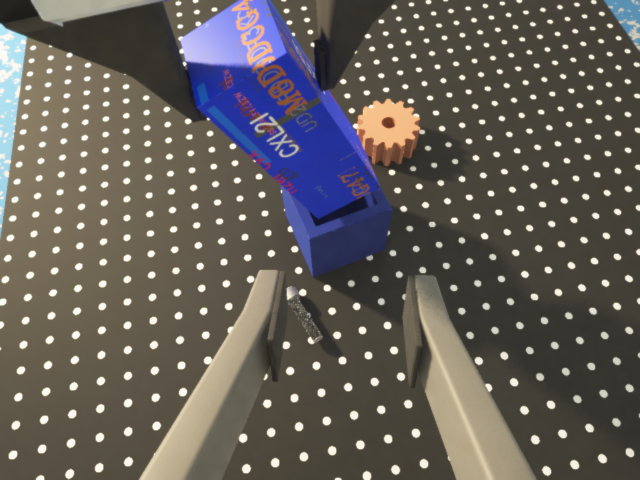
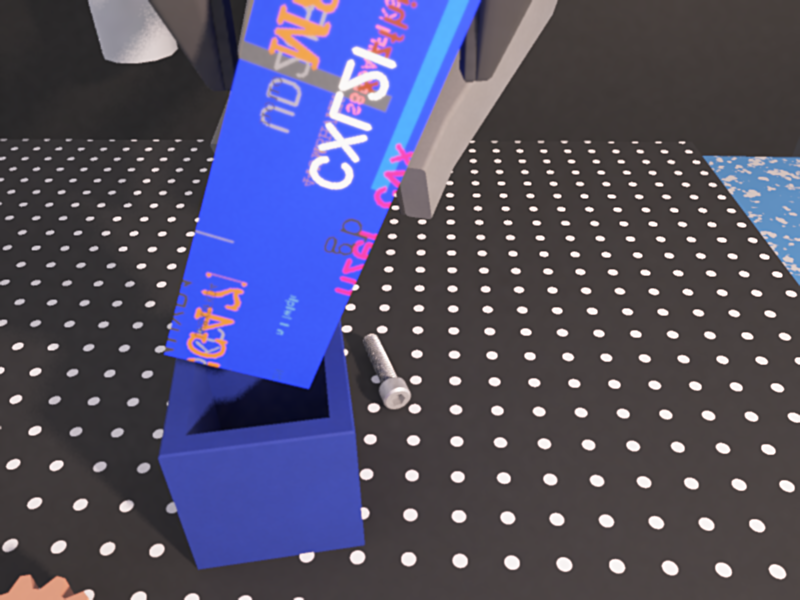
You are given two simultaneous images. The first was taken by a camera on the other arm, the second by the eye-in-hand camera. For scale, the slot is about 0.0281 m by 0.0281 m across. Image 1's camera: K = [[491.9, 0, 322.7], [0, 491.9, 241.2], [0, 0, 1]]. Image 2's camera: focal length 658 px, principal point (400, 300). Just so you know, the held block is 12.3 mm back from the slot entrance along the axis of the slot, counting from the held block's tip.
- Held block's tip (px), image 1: (338, 176)
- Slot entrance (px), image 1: (334, 189)
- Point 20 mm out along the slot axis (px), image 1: (334, 160)
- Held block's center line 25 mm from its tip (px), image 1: (312, 145)
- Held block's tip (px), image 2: (247, 326)
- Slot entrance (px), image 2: (259, 377)
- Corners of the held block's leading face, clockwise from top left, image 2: (192, 269), (314, 303), (308, 389), (163, 354)
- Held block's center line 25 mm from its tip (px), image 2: (281, 227)
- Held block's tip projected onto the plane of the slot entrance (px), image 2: (256, 370)
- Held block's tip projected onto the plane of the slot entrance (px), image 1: (338, 192)
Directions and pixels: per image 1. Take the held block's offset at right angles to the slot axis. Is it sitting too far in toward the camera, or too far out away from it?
Too far in toward the camera
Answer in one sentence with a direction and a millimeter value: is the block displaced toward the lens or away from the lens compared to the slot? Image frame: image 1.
It is displaced 2 mm toward the lens.
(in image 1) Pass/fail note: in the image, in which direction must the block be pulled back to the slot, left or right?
Left
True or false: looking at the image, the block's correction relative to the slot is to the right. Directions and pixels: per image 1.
False
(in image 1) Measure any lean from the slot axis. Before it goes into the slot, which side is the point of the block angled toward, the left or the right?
It's angled toward the right.
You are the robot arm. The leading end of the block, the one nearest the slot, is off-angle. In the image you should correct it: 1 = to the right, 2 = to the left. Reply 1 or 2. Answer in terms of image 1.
2
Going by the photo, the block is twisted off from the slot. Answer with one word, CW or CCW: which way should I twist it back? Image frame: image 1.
CCW
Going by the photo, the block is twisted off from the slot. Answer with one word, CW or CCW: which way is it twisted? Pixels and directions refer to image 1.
CW
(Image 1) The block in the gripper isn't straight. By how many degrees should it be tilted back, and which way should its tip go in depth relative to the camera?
7°, tip toward the camera
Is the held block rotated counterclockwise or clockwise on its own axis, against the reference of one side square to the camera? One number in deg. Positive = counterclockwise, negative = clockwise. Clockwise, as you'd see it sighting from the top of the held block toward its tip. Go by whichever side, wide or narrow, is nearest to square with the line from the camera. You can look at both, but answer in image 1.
-15
